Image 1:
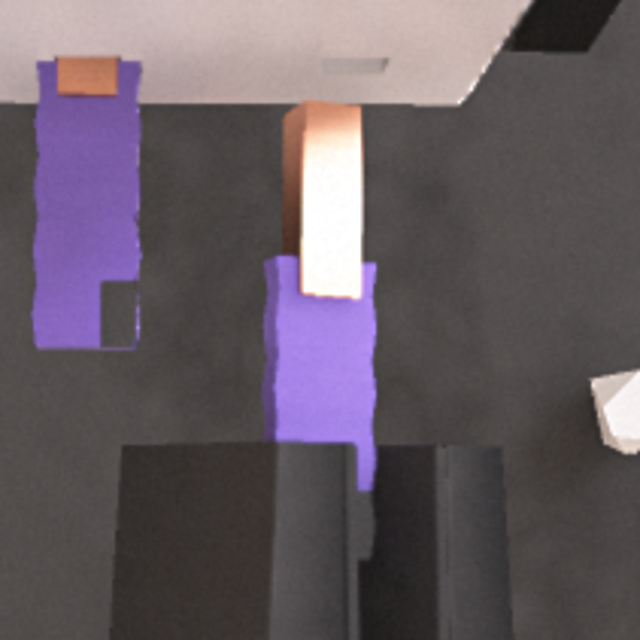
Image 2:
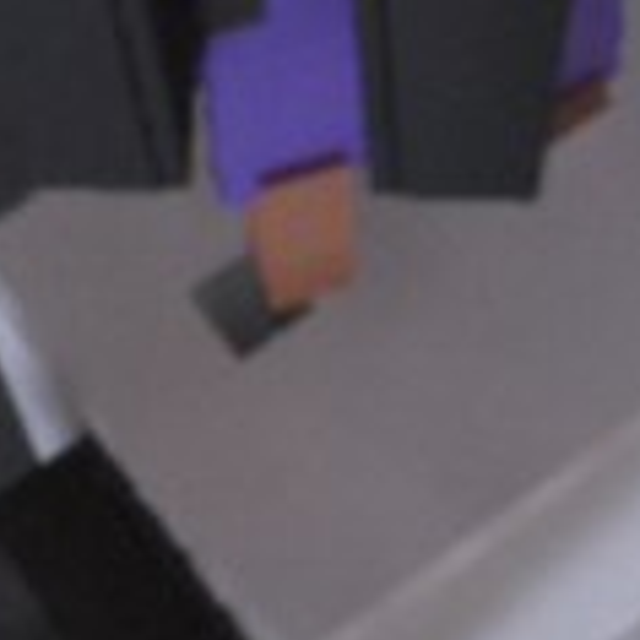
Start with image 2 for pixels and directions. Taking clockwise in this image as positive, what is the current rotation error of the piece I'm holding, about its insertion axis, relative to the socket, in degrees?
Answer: +18°
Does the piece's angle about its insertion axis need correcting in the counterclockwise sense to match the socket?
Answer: Yes.
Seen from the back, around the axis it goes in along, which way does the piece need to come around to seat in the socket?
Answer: Counterclockwise
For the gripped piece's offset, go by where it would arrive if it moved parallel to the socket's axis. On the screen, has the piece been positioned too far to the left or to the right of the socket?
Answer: It has been positioned too far to the right.
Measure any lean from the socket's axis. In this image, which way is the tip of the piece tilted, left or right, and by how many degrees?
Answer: Left, 2 degrees
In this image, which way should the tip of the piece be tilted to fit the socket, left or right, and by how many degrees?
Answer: Right, 2 degrees
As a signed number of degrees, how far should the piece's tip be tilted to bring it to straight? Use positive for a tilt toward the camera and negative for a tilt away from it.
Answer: +2°
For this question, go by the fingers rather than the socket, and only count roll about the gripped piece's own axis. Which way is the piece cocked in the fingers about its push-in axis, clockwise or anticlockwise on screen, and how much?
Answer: anticlockwise, 21°
